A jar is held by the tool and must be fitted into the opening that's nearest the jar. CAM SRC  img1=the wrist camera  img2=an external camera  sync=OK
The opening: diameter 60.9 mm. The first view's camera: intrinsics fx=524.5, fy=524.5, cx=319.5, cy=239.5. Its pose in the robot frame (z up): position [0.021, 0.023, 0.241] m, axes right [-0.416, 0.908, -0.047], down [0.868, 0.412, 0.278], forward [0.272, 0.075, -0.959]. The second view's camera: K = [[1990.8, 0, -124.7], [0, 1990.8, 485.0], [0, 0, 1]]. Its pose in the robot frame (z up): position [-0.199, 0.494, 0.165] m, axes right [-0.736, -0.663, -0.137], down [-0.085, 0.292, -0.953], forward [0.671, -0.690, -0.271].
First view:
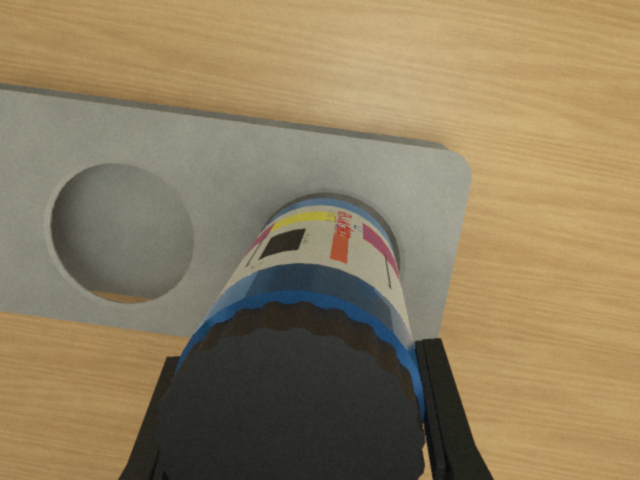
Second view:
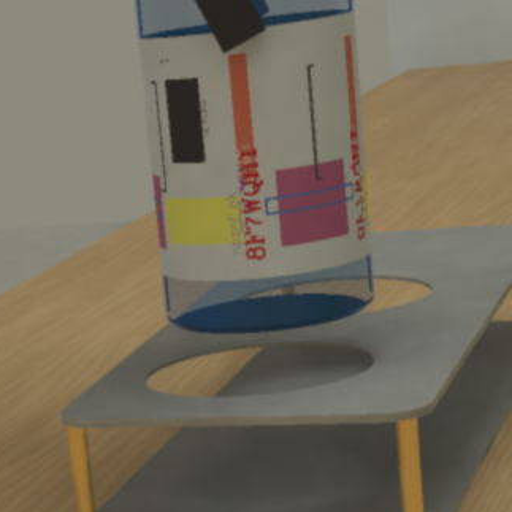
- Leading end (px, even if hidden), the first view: (323, 266)
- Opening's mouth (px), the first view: (326, 265)
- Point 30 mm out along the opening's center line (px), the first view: (323, 292)
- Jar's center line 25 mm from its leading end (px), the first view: (319, 291)
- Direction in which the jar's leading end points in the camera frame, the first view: [0.07, -0.28, 0.96]
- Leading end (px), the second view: (269, 312)
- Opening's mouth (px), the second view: (258, 364)
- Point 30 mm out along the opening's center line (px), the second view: (248, 255)
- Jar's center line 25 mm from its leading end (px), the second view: (261, 220)
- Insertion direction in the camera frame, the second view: [0.14, 0.95, 0.27]
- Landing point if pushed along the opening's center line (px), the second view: (274, 363)
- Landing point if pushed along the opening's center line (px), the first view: (325, 255)
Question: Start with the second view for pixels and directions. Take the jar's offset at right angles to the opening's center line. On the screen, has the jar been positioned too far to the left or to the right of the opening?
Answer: It has been positioned too far to the right.
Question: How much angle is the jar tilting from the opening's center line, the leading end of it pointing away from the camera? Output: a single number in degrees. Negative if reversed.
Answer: -1
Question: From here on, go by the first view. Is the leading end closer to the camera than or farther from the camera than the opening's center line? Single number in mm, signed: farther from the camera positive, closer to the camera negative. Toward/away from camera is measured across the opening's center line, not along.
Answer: -4.1
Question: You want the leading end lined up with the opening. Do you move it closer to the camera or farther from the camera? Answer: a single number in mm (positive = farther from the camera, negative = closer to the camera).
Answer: 4.1
